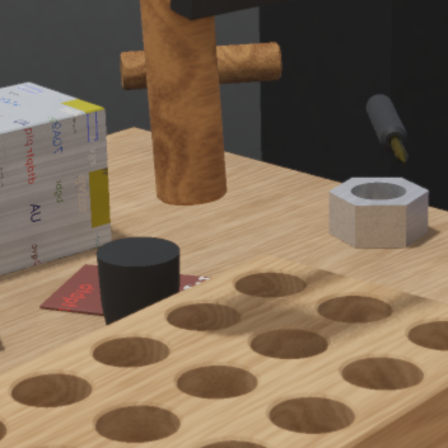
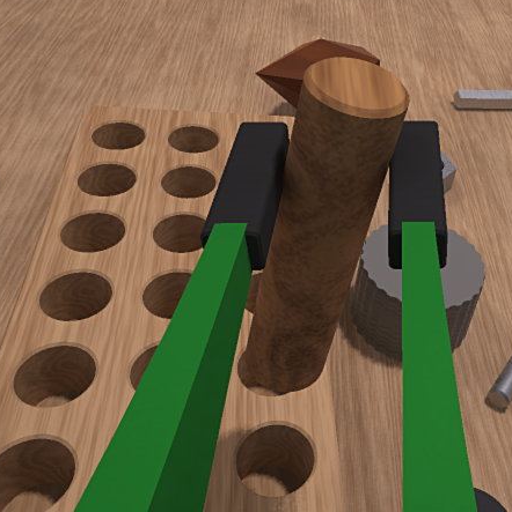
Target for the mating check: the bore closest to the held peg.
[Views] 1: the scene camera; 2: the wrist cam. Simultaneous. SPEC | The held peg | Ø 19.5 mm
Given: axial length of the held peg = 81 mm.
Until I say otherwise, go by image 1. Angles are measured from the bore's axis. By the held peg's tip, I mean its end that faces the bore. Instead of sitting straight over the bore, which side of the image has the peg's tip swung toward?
Right

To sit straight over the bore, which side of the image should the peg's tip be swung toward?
Left

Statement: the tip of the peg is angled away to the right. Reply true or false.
true

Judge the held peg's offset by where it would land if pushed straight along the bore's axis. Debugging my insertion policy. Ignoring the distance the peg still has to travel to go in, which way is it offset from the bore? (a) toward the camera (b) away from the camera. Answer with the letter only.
a

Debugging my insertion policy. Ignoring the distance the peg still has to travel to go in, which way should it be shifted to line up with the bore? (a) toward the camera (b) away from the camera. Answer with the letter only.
b

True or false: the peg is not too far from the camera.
True

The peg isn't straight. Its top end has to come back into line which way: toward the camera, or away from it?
toward

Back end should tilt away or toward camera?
toward

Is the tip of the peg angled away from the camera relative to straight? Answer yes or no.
no

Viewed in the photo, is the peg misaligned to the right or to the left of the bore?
Left

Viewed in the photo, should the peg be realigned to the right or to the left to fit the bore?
Right
